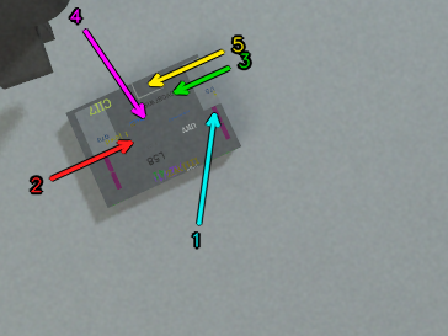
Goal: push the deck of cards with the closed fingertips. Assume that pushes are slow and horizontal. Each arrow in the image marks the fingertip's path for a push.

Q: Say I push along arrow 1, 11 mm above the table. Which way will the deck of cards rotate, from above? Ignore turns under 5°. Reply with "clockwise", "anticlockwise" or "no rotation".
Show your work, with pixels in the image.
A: The push goes from (199, 223) to (214, 115).
In the image, it goes mostly up.
The center of mass is at (153, 131).
The push's line passes right of the center of mass.
Pushing up, right of the center of mass, turns it counterclockwise.
Answer: anticlockwise
